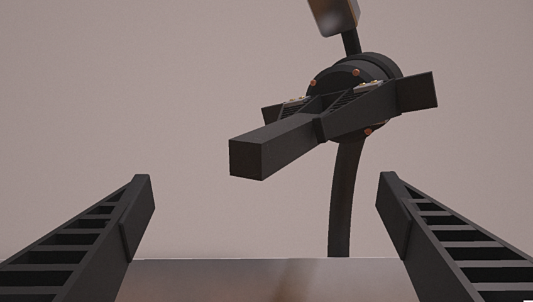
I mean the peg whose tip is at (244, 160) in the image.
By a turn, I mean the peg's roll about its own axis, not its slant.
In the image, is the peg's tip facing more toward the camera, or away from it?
Toward
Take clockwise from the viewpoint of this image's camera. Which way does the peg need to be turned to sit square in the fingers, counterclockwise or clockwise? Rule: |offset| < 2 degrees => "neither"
Counterclockwise
